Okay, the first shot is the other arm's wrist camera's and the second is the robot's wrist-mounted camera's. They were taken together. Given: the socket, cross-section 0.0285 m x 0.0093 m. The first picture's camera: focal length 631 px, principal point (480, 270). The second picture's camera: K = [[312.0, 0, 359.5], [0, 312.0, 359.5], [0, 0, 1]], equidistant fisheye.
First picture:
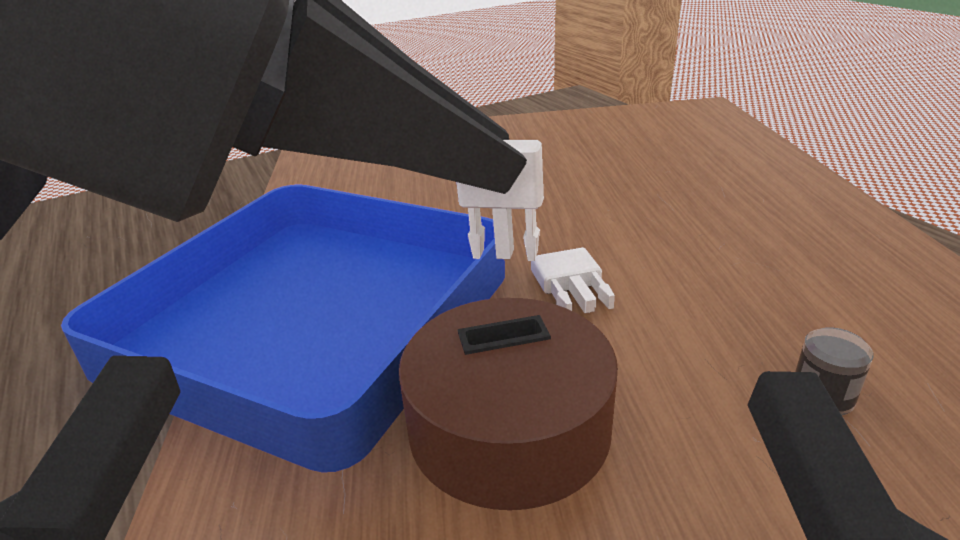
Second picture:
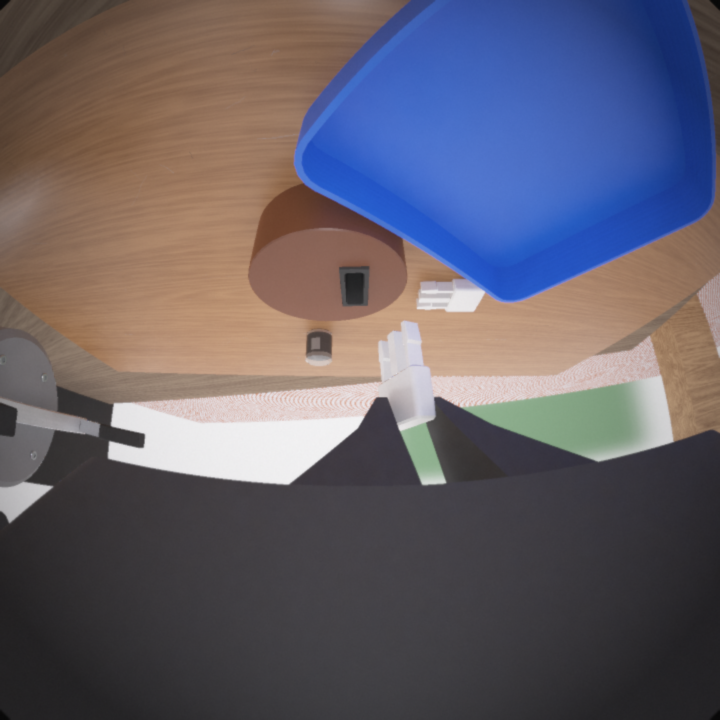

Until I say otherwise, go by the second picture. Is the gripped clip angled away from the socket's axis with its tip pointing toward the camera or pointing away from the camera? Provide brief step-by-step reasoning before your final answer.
If it were straight, the gripped clip would be seen about 65° from end-on
It's seen about 63° from end-on
Its tail end leans 65 - 63 = 2° toward the camera, so its tip points away from the camera
=> Away

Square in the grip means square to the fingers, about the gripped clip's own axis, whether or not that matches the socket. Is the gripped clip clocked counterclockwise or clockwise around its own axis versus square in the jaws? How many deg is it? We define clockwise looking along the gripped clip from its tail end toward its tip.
Clockwise, 26°

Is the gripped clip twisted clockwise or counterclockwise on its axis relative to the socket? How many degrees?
Clockwise, 26°

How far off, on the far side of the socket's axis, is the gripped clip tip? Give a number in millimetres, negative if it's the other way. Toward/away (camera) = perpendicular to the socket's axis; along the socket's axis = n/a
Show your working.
The second picture: tip at (396, 333), socket at (354, 289)
The first picture: tip at (505, 254), socket at (503, 331)
Let g be the gap along the axis, d the offset away from the second picture's camera, and s the offset to the right in the second picture
s ≈ 19.4 mm
In the second picture it looks 21.4 mm out along the axis: 0.83 g + 0.55 d - 0.04 s = 21.4
In the first picture it looks 1.7 mm across the axis (right is positive): 0.95 d - 0.3 s = 1.7
Solving: g = 21.5 mm, d = 7.9 mm
=> 7.9

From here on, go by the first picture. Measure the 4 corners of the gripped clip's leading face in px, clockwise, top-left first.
(477, 248), (537, 251), (534, 261), (472, 258)

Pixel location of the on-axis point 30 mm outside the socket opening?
(501, 264)

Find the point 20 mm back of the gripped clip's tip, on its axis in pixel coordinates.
(501, 208)

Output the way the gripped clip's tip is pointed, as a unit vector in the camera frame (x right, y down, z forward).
[0.09, 0.85, 0.51]

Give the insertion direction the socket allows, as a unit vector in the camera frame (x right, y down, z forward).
[0.05, 0.84, 0.54]

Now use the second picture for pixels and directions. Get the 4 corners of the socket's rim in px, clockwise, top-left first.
(344, 273), (364, 272), (363, 304), (346, 304)

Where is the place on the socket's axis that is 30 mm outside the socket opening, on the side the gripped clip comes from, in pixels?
(356, 345)

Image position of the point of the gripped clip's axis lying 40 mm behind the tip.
(406, 414)

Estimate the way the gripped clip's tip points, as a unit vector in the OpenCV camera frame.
[-0.06, -0.92, 0.38]

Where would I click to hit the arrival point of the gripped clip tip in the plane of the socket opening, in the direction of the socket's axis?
(393, 296)

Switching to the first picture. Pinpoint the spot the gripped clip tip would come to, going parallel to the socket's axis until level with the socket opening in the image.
(506, 299)
